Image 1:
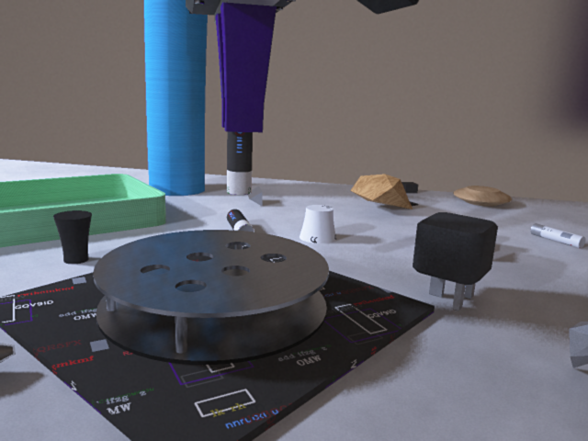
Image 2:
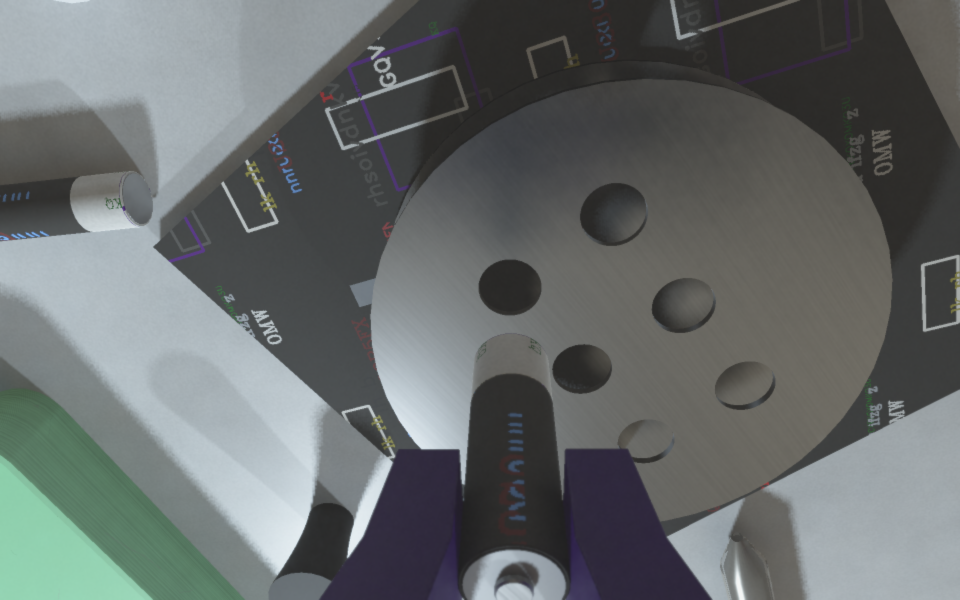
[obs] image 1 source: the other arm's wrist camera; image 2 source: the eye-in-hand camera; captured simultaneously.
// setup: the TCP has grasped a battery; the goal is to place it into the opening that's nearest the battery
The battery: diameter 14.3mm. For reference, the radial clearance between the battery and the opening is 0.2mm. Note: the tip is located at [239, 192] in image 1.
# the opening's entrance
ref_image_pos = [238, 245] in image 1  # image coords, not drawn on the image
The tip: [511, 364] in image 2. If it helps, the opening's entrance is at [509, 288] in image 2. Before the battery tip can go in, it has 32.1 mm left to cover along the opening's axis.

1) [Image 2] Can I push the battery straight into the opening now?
Yes. It's lined up and straight, so slide it straight in.
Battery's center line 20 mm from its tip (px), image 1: [239, 158]
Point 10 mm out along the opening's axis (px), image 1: [238, 229]
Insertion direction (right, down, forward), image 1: [-0.04, 0.96, 0.27]
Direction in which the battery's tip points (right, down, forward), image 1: [-0.04, 0.96, 0.27]
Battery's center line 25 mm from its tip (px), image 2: [512, 452]
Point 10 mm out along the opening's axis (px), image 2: [510, 308]
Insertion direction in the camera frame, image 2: [0.03, -0.47, 0.88]
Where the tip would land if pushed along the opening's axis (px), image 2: [510, 287]
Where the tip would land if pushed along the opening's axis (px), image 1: [238, 245]
